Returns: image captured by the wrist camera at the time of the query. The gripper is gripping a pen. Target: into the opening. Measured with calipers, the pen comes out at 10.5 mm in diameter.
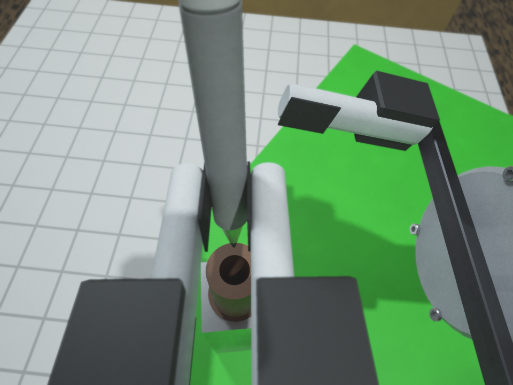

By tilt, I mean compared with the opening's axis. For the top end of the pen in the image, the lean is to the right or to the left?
left

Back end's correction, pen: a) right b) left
a

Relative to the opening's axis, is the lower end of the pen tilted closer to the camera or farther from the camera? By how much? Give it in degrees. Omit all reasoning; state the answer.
closer, 10°

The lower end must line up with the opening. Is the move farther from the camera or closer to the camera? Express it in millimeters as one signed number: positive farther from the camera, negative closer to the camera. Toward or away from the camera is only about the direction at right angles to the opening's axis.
-1

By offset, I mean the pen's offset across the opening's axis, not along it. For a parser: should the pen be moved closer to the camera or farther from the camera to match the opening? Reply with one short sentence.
It should be moved closer to the camera.
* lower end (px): (233,246)
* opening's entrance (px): (234,269)
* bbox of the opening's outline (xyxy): [219, 255, 250, 285]
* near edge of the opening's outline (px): (235,285)
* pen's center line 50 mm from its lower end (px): (222,132)
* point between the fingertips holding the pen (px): (228,179)
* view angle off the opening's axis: 17°
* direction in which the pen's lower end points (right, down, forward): [0.00, 0.64, 0.77]
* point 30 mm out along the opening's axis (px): (233,241)
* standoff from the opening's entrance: 22 mm
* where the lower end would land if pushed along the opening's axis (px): (234,266)
